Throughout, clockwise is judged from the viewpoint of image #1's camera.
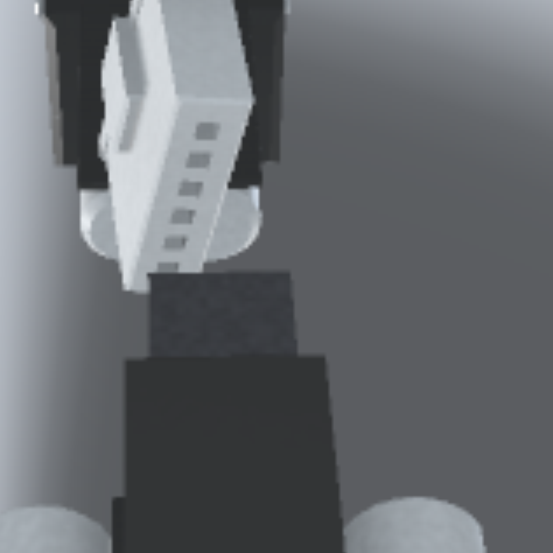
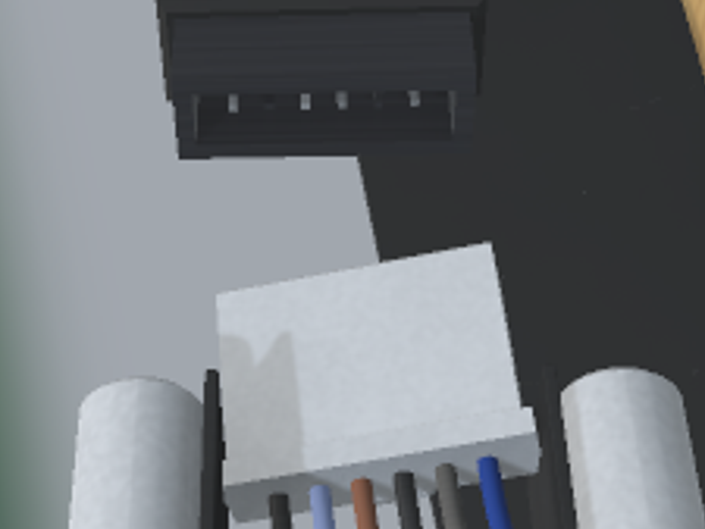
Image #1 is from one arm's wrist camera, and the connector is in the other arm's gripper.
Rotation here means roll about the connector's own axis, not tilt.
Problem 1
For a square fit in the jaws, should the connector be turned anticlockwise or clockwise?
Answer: Anticlockwise
